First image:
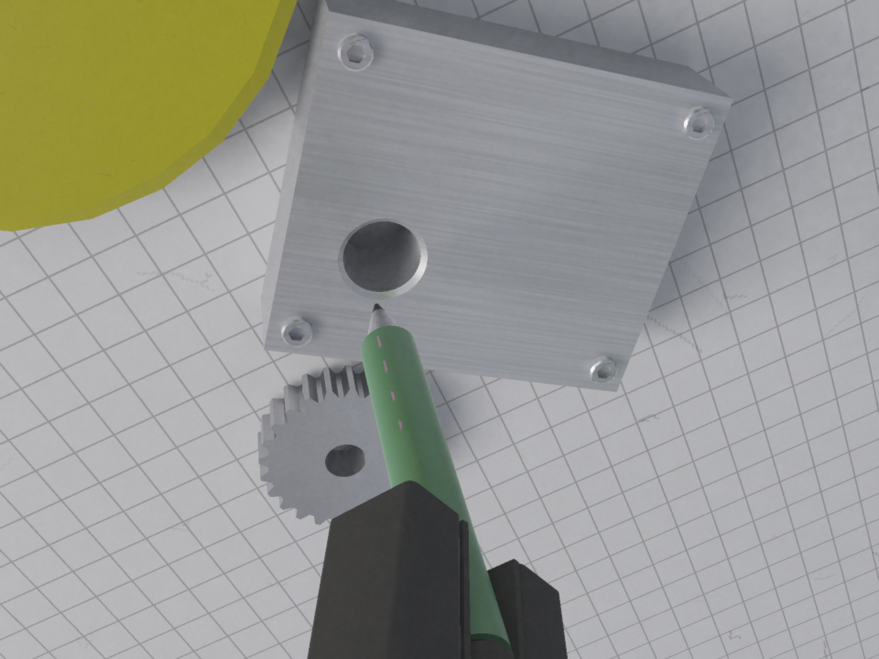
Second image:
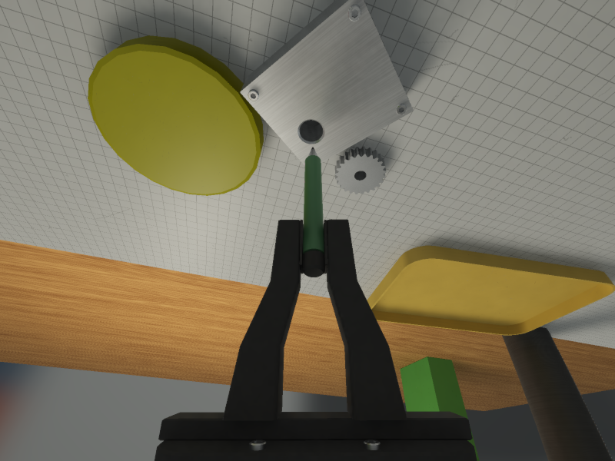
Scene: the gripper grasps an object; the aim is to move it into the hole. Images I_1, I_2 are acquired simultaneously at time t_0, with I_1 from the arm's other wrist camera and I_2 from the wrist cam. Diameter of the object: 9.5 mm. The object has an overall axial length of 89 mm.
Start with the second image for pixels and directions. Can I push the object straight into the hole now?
No. Tilt the object's back end 2 deg left, pivoting on its leading end. Move the object 4.5 mm closer to the camera. Then guide it straight in.
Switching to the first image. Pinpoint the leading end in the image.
[376, 305]
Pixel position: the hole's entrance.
[382, 259]
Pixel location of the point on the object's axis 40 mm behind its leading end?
[414, 444]
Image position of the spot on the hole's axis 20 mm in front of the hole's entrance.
[397, 311]
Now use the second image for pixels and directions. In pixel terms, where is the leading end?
[312, 147]
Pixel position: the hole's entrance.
[311, 132]
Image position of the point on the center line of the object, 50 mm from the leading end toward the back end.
[313, 205]
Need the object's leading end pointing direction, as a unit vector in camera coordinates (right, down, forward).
[0.00, -0.77, 0.64]
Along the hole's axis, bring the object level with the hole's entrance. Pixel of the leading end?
[313, 138]
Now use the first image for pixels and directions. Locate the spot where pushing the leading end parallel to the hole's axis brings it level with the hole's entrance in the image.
[370, 279]
